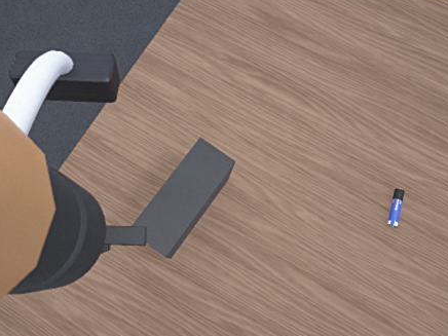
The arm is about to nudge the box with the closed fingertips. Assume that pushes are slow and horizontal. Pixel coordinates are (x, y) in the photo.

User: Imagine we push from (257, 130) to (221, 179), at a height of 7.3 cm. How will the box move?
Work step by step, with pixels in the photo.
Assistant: In the photo, it goes mostly down.
The center of mass is at (184, 201). Projected to the push's height, it's at (183, 196).
The push's line passes right of the center of mass.
Pushing down, right of the center of mass, turns it clockwise.
Answer: It slides, and turns clockwise by about 10° (seen from above).
